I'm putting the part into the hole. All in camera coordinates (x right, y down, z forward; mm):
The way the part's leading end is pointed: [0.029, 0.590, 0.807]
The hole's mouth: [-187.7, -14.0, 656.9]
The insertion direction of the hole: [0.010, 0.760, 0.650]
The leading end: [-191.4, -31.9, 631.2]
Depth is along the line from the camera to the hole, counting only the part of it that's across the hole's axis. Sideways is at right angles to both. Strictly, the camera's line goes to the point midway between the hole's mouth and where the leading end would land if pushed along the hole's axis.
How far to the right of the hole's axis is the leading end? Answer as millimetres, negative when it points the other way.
-6.0

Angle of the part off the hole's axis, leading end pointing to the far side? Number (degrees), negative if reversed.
+12.0

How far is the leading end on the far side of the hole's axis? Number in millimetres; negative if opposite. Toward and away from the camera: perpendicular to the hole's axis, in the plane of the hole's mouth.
-6.1

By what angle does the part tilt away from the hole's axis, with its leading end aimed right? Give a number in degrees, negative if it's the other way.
+5.7
